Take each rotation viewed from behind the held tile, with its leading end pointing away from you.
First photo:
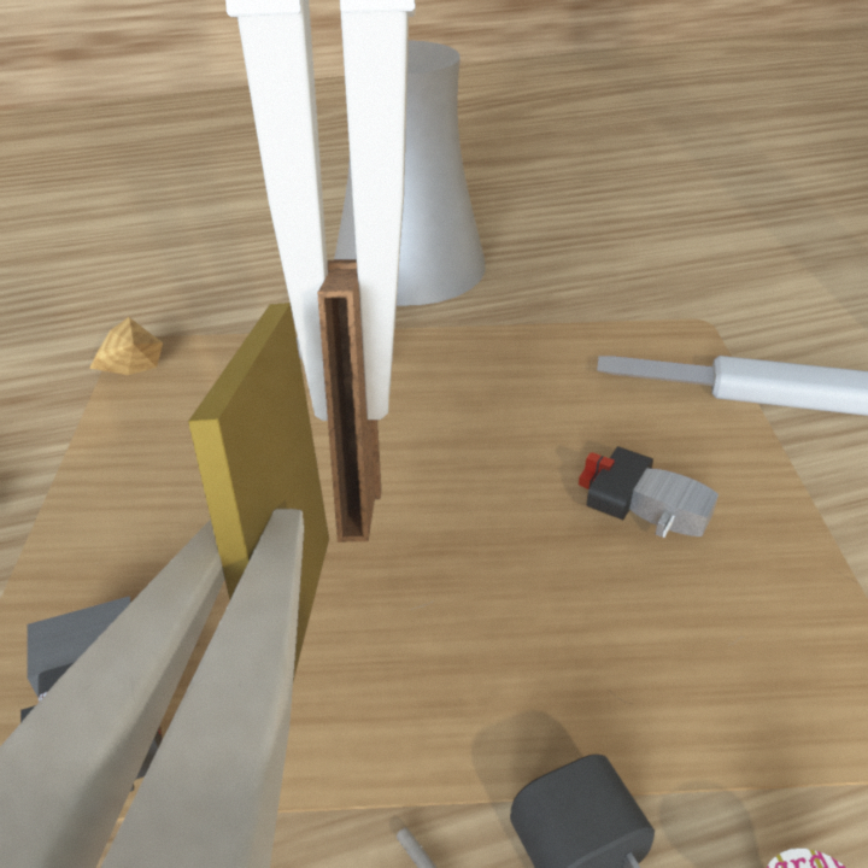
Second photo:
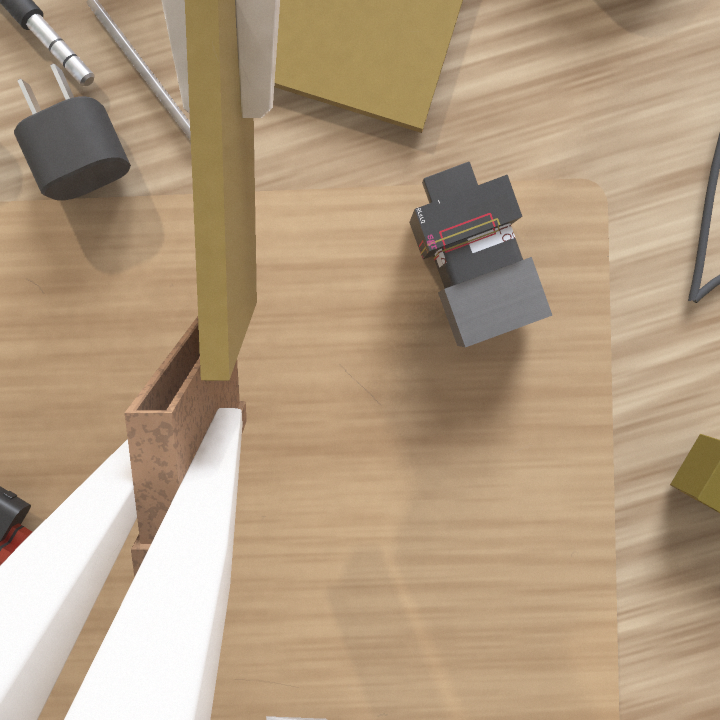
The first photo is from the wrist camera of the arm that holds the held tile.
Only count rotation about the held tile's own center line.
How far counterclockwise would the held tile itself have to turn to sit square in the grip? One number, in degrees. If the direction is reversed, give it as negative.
-3.4
